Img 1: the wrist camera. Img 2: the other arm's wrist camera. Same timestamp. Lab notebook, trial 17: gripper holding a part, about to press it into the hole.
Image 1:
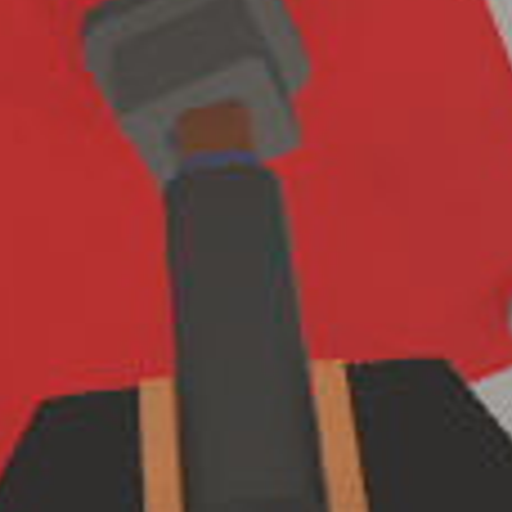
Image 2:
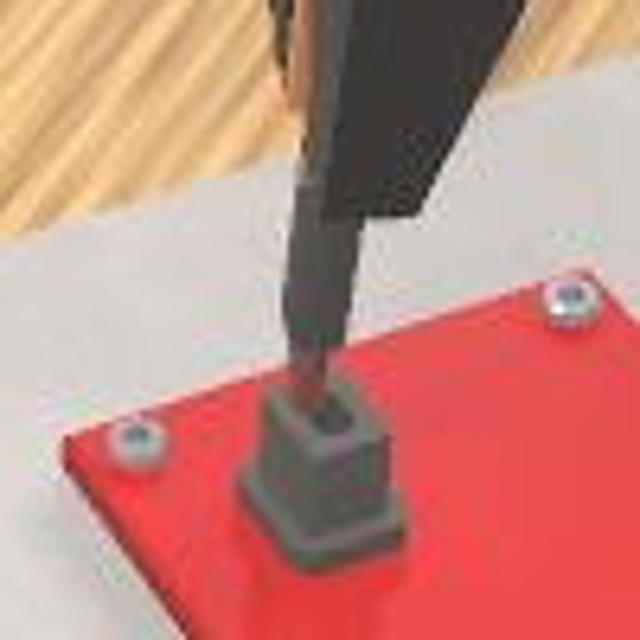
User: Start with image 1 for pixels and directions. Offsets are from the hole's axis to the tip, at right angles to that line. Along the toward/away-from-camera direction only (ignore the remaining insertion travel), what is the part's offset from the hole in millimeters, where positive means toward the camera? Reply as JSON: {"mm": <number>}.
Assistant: {"mm": 2.2}
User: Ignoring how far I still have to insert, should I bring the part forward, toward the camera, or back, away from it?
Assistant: I should bring it back.
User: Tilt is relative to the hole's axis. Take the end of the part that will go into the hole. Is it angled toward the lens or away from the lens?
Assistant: Toward the lens
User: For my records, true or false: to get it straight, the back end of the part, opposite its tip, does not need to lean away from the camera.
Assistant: True
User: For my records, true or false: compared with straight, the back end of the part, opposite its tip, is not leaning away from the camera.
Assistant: False
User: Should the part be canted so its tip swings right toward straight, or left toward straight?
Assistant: Left
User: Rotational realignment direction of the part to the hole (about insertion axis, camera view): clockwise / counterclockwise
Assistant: counterclockwise
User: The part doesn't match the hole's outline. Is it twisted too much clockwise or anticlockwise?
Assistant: clockwise
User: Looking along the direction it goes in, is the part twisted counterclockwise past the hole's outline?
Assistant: No.
